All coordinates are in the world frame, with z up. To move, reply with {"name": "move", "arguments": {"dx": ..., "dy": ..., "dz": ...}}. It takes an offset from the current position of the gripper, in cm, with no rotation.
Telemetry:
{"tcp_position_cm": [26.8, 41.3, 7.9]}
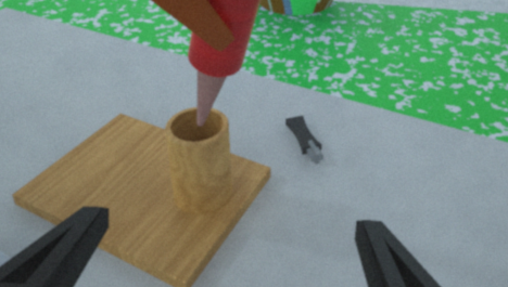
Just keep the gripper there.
{"name": "move", "arguments": {"dx": 0.0, "dy": 0.0, "dz": 0.0}}
